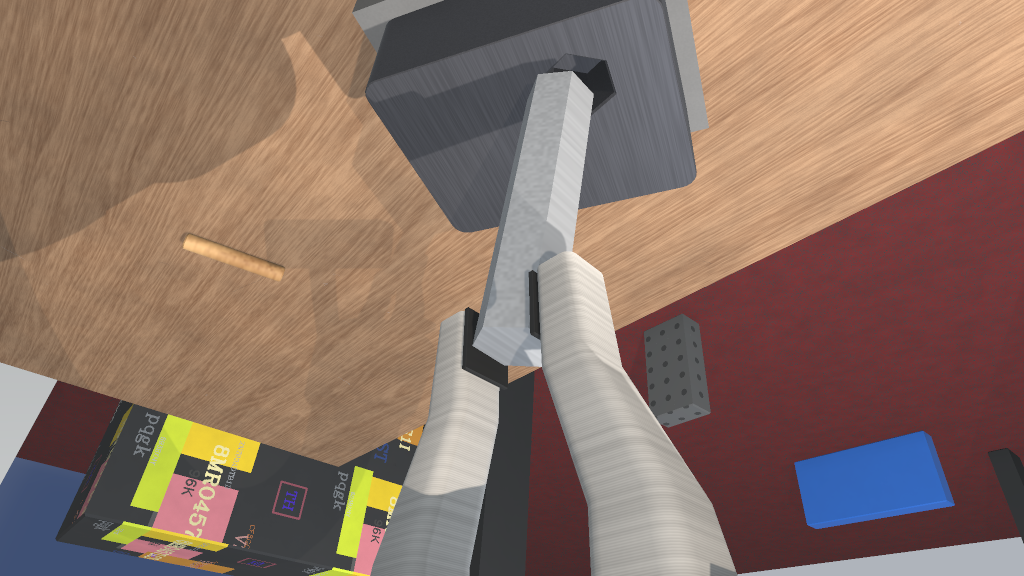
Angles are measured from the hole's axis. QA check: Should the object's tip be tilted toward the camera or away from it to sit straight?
The tip should be tilted 2° away from the camera.
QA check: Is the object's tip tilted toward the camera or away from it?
The tip is tilted 2° toward the camera.
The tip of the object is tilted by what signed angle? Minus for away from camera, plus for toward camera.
+2°
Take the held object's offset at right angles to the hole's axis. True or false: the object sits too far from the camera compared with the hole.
False
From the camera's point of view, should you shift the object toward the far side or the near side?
The far side
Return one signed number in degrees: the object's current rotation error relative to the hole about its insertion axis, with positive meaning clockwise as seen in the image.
-22
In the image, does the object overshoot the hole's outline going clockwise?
No.
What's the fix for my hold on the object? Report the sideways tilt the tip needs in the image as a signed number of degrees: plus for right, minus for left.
-6°
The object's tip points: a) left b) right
b
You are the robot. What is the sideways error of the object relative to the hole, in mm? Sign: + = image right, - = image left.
-5 mm
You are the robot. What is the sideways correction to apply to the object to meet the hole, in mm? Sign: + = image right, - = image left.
+5 mm
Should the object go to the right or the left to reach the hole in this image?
The right
